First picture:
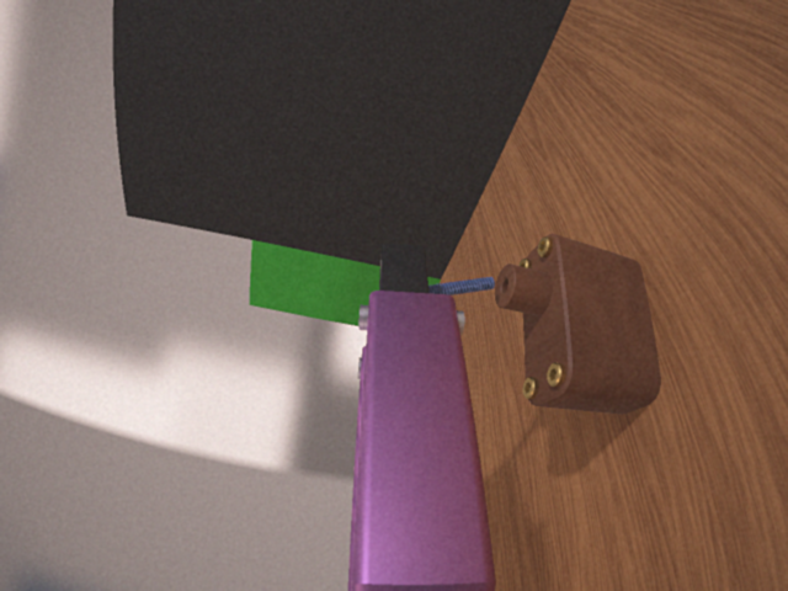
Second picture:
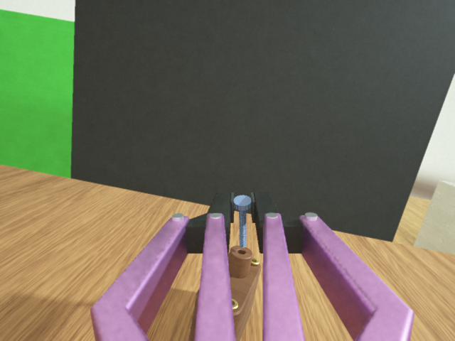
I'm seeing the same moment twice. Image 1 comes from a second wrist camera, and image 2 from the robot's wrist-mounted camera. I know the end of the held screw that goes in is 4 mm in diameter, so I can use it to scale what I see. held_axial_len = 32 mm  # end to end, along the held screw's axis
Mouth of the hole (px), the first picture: (503, 285)
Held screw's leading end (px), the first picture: (492, 283)
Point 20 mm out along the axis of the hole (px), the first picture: (441, 271)
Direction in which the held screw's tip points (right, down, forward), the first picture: [0.96, -0.13, 0.24]
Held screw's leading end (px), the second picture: (242, 245)
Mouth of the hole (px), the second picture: (241, 251)
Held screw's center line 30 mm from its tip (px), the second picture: (242, 203)
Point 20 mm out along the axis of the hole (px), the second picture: (248, 220)
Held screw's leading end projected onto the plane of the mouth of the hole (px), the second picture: (241, 251)
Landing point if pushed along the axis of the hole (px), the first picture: (504, 285)

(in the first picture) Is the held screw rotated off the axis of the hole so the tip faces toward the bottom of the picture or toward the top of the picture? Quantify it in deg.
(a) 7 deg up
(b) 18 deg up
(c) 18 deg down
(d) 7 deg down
b

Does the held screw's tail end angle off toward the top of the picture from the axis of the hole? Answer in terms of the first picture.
No

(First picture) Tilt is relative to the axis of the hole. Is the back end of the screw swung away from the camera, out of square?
No
